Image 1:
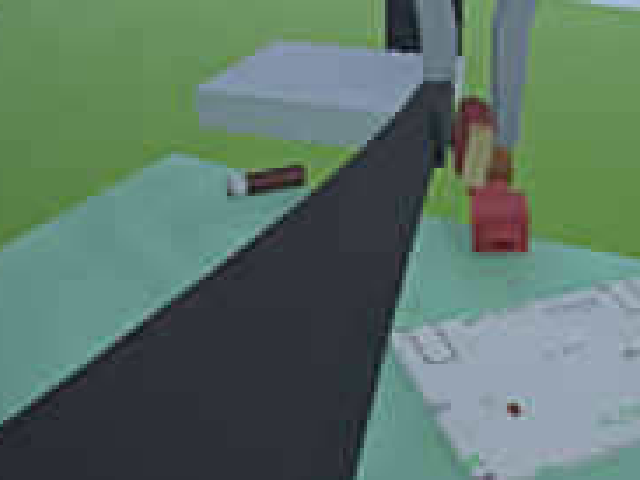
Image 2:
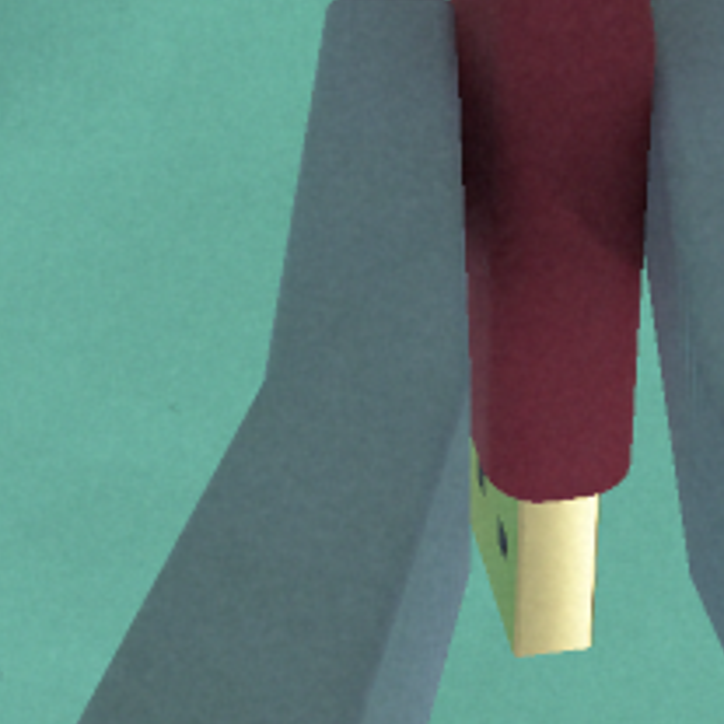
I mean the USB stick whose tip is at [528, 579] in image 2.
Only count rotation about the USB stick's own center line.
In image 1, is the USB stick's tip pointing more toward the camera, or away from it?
toward
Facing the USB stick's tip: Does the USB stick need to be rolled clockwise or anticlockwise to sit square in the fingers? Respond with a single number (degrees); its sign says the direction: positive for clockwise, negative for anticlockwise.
-11
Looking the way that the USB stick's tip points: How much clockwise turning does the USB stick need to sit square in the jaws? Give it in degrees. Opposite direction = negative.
+11
